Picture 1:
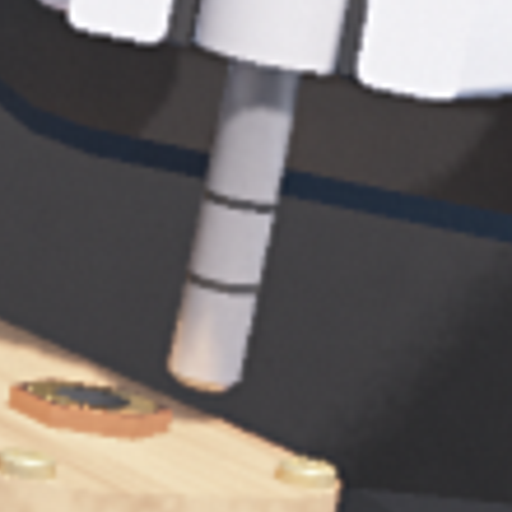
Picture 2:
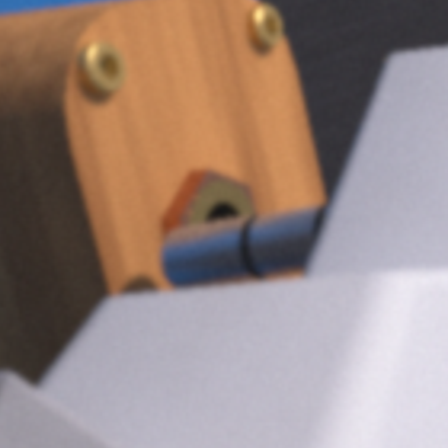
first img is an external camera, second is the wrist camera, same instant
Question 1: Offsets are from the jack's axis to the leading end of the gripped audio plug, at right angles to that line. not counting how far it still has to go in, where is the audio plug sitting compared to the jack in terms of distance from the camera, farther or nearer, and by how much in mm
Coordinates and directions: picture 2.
nearer, 11 mm

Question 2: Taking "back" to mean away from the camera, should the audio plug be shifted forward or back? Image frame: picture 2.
back

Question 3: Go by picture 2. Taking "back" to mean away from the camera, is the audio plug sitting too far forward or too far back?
too far forward

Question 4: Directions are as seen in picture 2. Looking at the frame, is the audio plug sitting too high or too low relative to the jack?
Too low

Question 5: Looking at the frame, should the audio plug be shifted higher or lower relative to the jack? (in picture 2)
Higher

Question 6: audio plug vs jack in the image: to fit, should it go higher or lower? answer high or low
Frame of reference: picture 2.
high

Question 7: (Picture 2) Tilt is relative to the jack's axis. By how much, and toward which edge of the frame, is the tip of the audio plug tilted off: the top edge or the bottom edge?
4° toward the bottom edge

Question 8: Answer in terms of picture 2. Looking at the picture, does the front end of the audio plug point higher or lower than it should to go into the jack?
lower
